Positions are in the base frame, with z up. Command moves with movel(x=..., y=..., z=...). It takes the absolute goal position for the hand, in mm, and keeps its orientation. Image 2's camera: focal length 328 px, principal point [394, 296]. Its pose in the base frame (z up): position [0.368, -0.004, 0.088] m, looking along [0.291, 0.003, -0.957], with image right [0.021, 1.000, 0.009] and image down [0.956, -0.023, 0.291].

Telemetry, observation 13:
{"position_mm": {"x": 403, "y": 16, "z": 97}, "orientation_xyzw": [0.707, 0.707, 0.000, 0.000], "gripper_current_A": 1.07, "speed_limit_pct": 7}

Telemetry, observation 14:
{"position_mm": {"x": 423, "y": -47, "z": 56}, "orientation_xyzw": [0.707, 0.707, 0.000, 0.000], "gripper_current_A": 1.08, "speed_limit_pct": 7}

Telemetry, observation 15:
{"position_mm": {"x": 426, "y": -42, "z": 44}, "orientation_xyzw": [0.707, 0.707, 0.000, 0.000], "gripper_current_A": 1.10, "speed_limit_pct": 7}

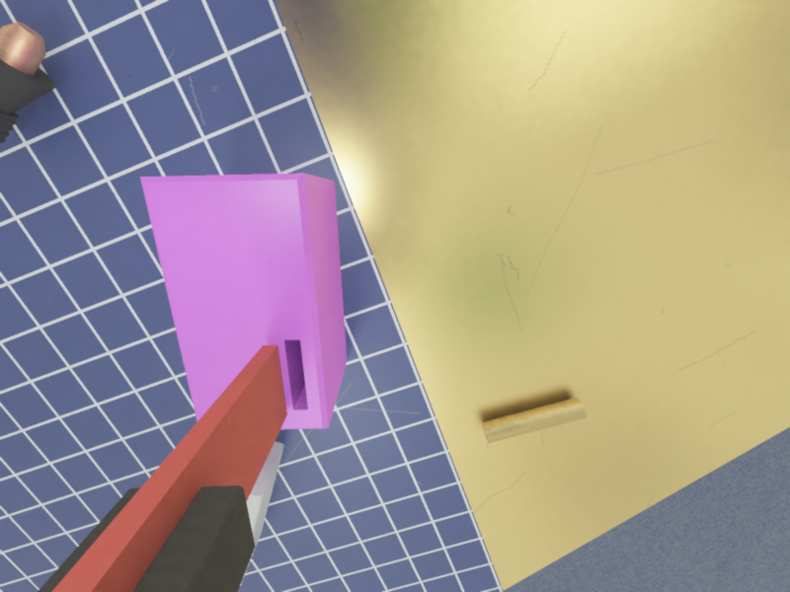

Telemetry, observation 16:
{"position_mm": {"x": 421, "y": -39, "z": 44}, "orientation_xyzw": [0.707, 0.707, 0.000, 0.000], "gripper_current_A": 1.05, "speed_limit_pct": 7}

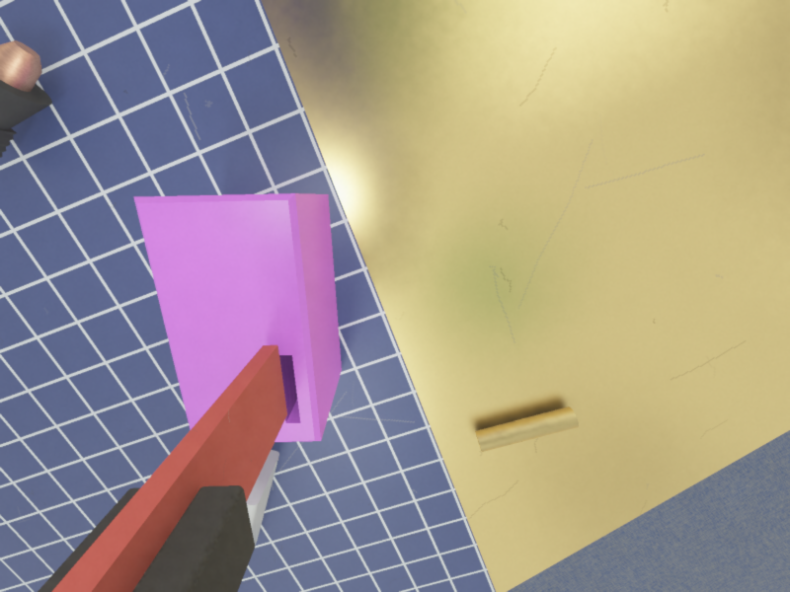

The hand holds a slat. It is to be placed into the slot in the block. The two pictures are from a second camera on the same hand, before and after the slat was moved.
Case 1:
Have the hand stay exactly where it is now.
movel(x=421, y=-39, z=44)
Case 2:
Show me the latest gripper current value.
1.05 A
